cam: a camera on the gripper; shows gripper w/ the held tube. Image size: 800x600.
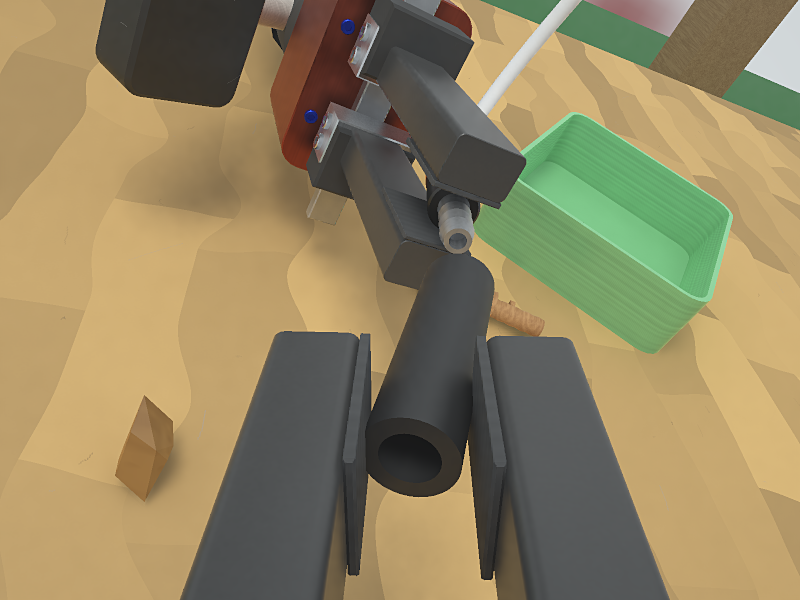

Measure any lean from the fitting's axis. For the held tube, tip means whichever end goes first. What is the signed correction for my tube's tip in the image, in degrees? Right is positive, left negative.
-11°

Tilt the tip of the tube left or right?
Left

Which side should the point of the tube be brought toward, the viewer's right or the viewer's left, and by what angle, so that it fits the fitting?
The viewer's left, 11°

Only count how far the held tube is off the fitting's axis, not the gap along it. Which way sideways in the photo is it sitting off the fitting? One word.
left

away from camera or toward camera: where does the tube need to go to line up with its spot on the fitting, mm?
away from camera, 1.6 mm

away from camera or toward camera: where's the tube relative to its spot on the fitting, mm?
toward camera, 1.6 mm

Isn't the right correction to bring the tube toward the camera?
No
